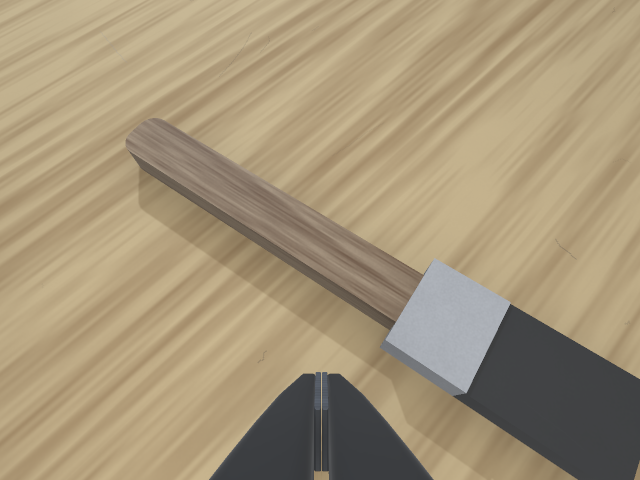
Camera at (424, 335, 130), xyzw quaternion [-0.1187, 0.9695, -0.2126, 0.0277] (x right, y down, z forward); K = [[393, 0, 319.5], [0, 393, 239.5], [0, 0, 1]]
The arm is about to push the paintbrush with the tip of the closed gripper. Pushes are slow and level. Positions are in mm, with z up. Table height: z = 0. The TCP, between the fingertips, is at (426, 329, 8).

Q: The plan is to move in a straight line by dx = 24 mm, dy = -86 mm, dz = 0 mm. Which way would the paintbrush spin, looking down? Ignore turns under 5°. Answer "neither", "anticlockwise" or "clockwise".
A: clockwise

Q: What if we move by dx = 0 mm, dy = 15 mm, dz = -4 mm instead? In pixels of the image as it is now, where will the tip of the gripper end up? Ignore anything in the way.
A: (308, 455)

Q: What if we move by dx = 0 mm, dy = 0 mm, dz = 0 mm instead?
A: (321, 396)
